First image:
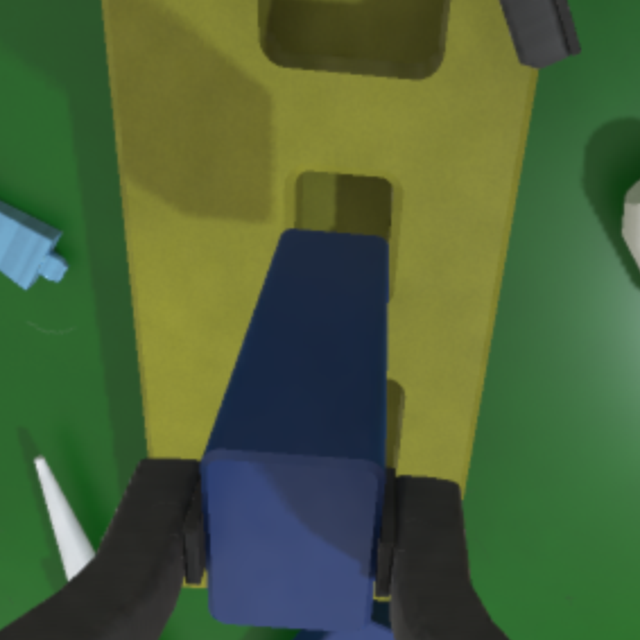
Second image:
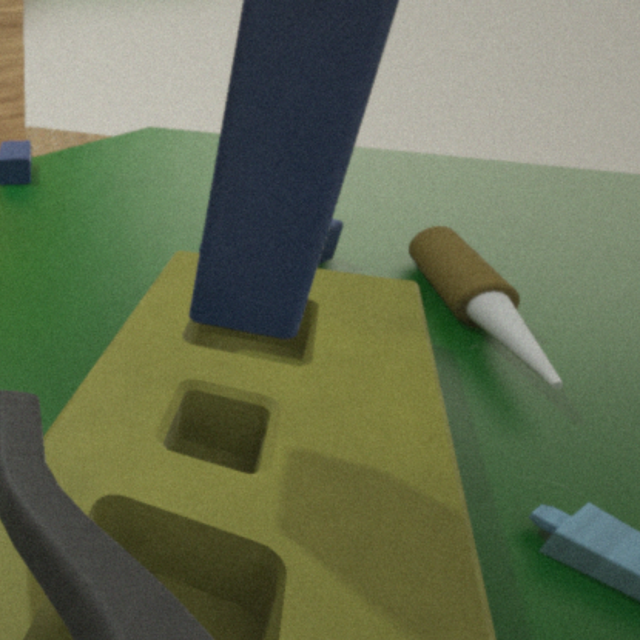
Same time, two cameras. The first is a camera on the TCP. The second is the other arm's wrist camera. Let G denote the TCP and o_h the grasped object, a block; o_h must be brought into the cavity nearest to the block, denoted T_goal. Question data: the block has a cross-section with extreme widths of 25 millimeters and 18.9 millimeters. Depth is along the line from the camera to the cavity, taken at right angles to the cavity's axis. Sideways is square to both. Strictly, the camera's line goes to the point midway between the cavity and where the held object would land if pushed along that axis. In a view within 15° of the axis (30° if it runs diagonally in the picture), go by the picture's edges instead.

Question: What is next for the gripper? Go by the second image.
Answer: It's lined up and straight, so push it straight in.

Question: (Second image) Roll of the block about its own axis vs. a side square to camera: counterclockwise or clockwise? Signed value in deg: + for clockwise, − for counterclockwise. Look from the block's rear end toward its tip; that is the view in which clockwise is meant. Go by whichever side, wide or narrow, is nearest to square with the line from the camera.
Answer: +2

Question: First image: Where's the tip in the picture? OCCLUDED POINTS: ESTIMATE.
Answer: (331, 298)

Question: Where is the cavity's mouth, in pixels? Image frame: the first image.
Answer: (341, 240)

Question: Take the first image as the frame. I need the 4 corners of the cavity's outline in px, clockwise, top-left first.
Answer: (294, 172), (394, 181), (384, 302), (292, 294)

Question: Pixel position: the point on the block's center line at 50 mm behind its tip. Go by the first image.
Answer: (305, 459)

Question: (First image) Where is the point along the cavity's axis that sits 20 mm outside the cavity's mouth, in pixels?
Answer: (335, 276)

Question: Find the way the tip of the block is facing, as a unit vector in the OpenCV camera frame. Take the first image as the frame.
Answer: [0.01, -0.56, 0.83]

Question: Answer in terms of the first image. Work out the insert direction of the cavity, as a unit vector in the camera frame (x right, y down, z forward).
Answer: [0.01, -0.56, 0.83]

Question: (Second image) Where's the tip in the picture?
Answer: (247, 305)

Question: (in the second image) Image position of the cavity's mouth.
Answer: (219, 421)

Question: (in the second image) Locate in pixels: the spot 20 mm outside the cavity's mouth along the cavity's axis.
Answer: (237, 348)

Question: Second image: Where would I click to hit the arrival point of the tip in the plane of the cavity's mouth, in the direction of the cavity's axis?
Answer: (219, 421)

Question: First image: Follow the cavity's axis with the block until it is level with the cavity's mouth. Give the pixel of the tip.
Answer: (341, 240)
